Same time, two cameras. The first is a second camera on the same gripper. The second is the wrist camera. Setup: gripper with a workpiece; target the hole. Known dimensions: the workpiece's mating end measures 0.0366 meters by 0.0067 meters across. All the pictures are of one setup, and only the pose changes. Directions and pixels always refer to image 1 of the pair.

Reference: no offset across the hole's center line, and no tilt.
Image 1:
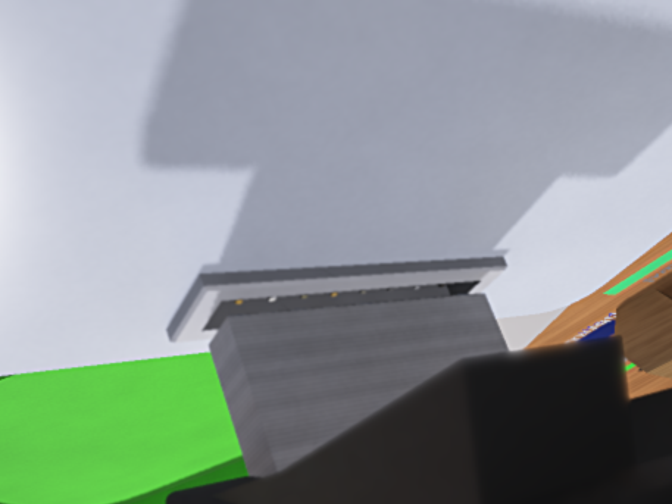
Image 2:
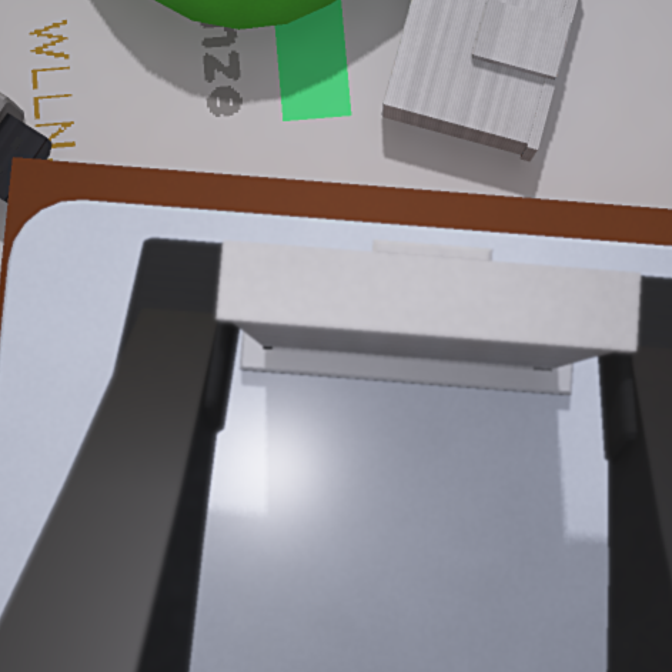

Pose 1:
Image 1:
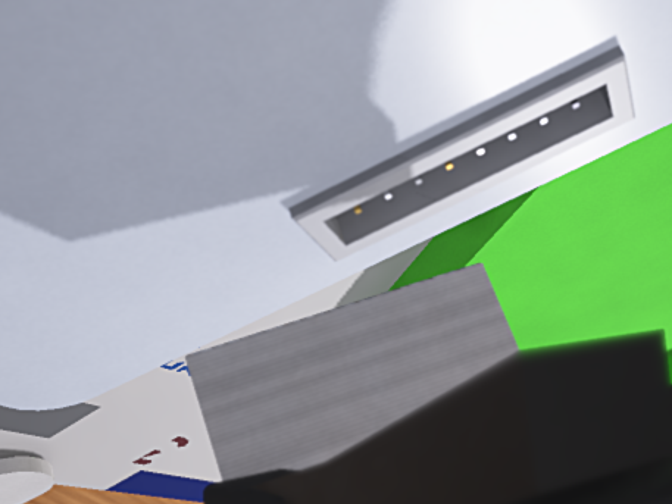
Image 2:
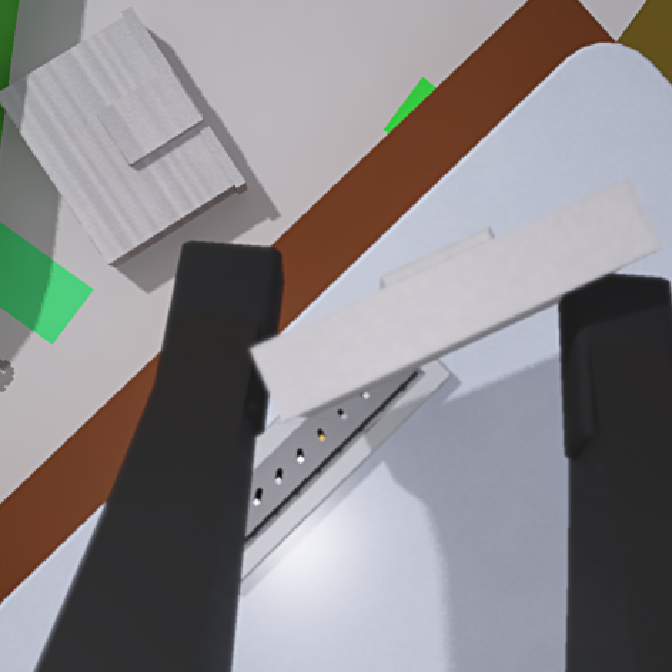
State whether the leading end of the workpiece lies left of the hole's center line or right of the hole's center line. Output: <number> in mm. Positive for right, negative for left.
-21.1

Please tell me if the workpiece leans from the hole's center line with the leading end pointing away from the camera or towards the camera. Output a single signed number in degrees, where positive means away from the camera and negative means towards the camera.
-6

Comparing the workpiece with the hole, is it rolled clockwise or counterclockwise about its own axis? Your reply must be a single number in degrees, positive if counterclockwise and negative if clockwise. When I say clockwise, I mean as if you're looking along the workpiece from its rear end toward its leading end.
-20

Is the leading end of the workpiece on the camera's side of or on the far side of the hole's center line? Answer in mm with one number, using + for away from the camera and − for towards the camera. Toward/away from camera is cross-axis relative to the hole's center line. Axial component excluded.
+4.5
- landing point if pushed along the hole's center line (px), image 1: (316, 248)

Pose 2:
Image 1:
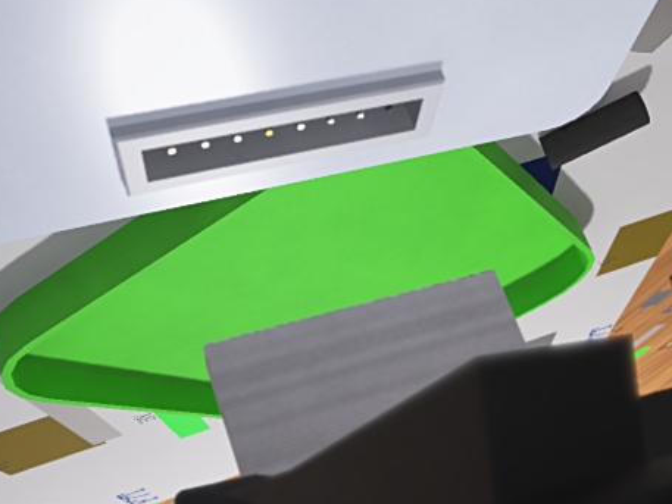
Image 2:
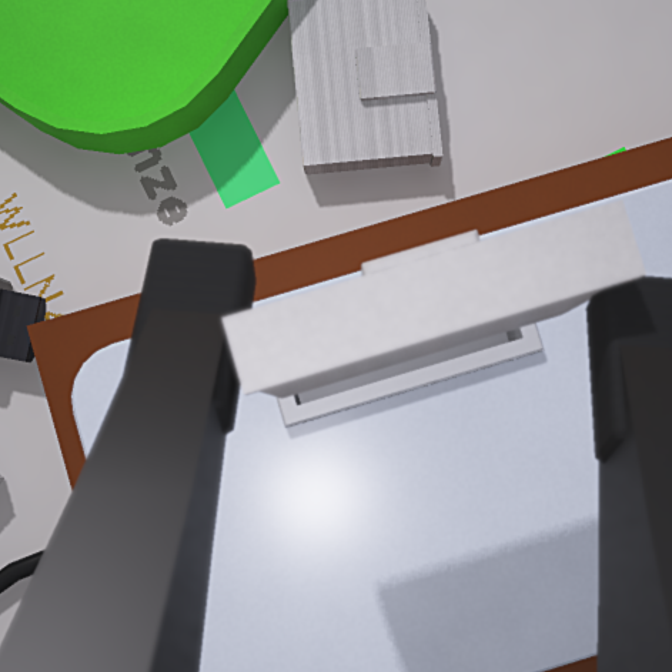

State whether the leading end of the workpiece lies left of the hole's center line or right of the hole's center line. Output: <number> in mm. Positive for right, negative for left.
0.0

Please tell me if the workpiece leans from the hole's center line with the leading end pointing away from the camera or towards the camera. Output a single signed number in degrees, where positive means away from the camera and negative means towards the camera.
0

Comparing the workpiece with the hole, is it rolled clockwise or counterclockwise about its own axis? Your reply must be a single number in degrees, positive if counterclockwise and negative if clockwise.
0

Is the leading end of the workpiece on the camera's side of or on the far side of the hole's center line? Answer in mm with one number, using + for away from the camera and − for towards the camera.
0.0
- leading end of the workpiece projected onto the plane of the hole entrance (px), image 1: (288, 139)

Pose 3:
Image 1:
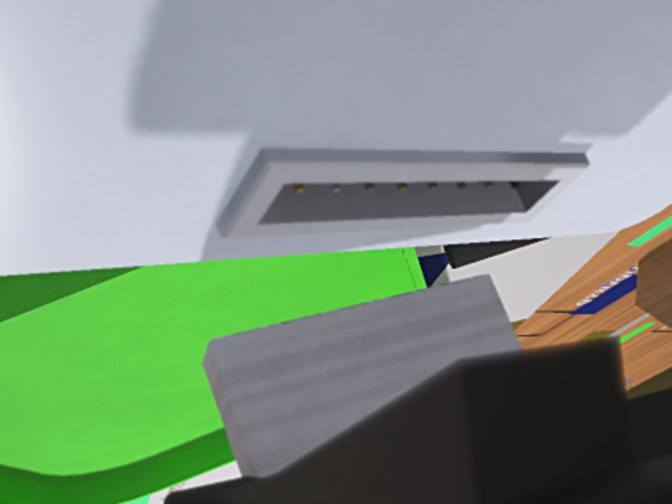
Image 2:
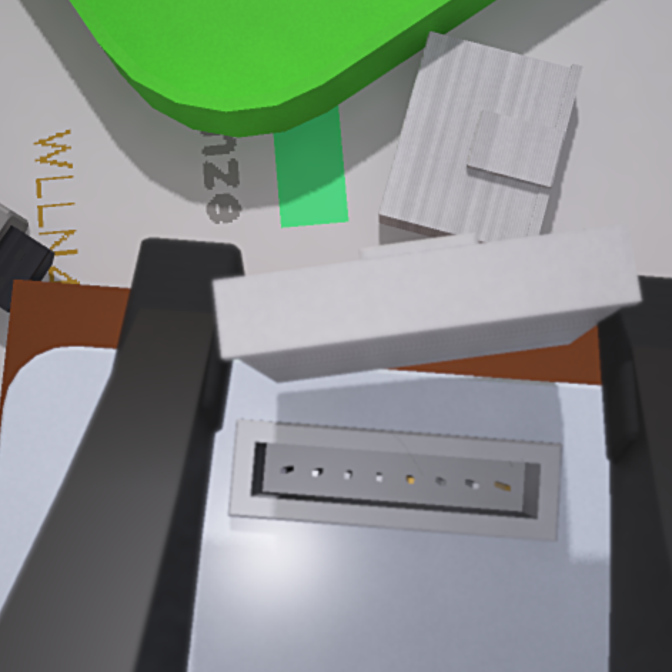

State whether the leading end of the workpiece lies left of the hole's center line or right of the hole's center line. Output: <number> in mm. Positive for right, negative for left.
-12.4

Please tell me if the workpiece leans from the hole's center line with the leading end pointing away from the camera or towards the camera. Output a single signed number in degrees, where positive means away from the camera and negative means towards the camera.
-2

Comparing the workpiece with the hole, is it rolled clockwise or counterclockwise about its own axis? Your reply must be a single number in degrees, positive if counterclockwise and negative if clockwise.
+12

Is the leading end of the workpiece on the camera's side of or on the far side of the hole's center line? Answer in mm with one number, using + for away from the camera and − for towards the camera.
+13.2
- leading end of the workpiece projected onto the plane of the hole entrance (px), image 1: (340, 282)

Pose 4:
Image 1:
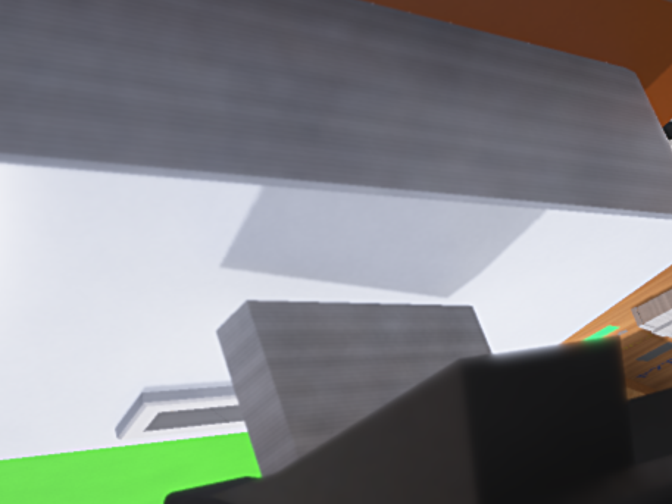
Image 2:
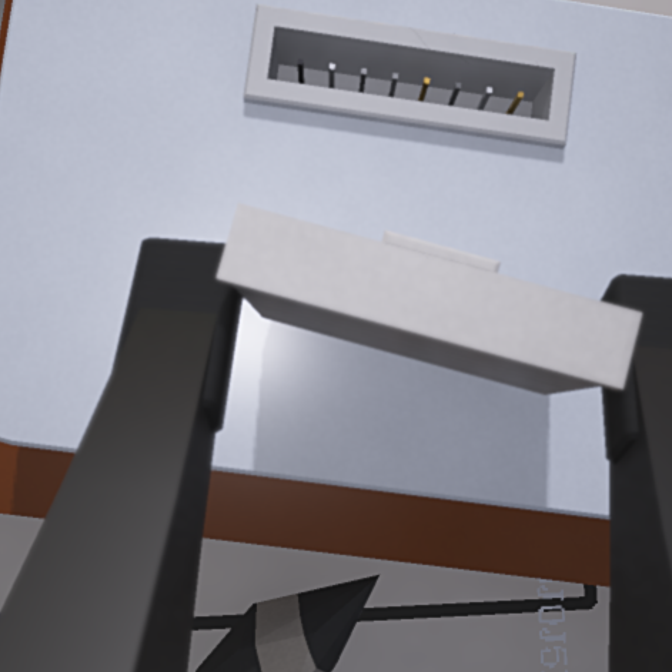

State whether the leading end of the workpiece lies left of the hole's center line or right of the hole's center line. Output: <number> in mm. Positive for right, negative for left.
+15.0

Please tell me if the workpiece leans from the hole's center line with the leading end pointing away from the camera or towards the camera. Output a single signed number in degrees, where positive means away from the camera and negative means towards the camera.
-1

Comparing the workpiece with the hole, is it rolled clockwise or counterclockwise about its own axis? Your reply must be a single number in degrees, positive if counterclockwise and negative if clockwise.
-8

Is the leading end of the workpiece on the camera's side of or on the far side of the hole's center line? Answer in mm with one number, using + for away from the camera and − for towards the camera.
-30.3
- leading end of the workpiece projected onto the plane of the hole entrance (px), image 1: (353, 304)

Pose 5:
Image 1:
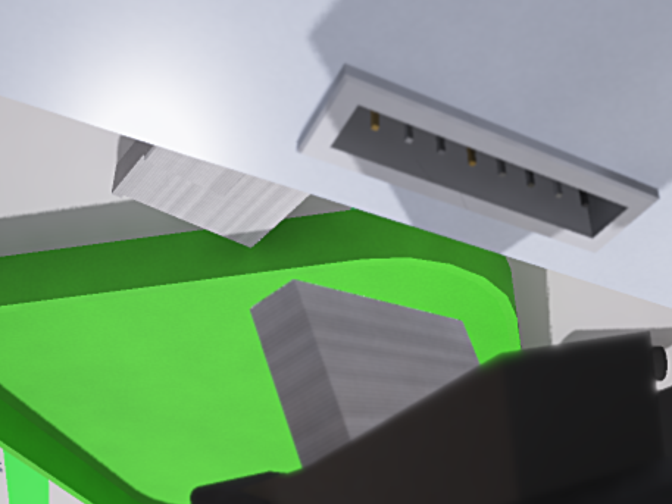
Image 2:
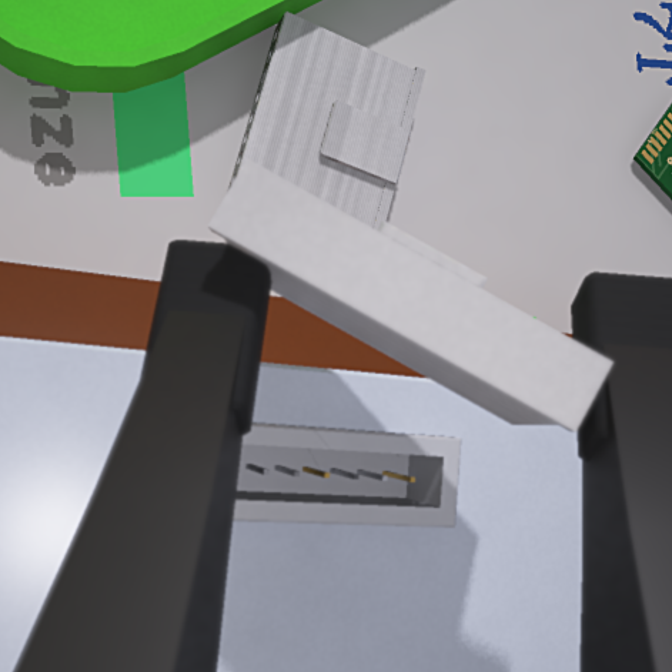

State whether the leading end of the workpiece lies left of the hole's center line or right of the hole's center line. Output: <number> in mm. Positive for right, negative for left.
-15.3

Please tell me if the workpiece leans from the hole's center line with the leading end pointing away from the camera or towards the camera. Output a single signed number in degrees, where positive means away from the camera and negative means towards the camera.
-12

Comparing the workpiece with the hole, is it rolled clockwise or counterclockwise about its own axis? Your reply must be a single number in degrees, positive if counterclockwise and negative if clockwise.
-25

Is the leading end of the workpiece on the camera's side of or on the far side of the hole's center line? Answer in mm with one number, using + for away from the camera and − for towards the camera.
+13.3
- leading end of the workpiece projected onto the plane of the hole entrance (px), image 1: (368, 254)
